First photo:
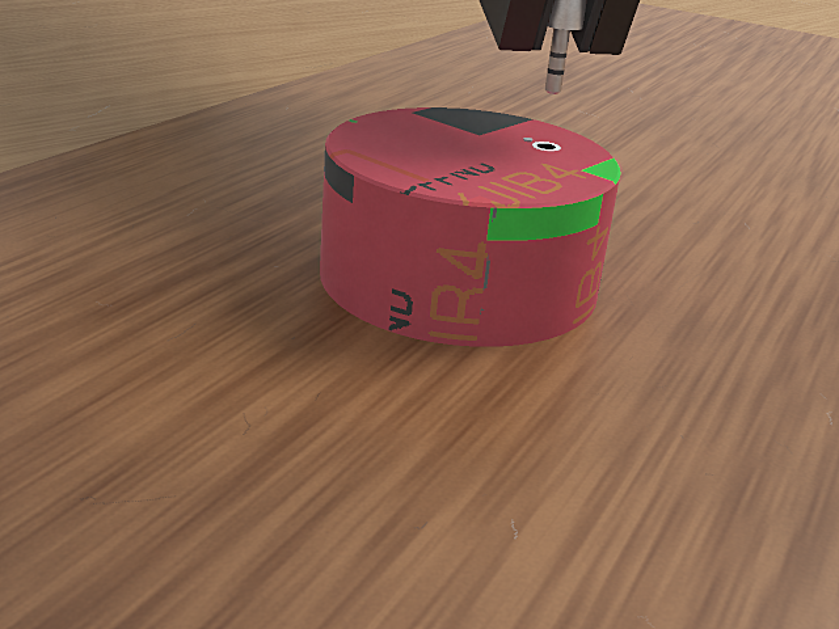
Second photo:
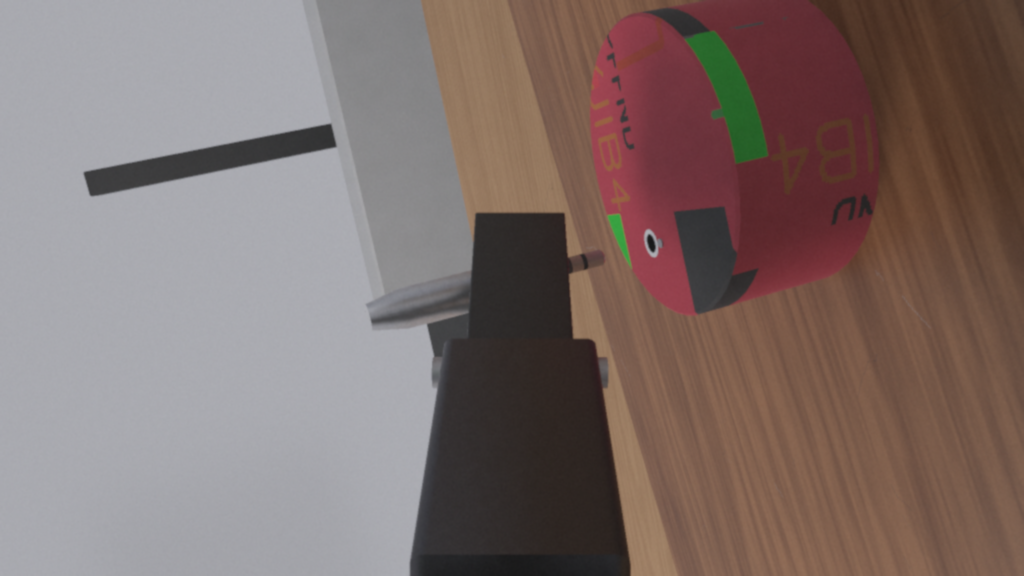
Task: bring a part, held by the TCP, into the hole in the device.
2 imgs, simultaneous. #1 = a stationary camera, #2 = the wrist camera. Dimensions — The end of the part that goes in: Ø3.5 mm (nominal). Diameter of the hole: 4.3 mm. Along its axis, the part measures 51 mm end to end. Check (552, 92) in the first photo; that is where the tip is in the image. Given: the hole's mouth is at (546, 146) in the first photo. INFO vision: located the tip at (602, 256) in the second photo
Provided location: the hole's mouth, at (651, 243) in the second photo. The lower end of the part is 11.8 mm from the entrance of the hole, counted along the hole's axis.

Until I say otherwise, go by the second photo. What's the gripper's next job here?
It's lined up and straight, so push it straight in.
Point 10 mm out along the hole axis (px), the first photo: (552, 101)
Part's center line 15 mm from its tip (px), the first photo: (563, 20)
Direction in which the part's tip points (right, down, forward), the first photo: [-0.08, 0.88, 0.46]
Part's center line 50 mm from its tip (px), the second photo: (372, 316)
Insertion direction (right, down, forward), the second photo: [0.93, -0.24, 0.27]
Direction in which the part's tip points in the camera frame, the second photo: [0.93, -0.24, 0.27]
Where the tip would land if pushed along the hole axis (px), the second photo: (652, 243)
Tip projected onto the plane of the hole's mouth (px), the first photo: (544, 145)
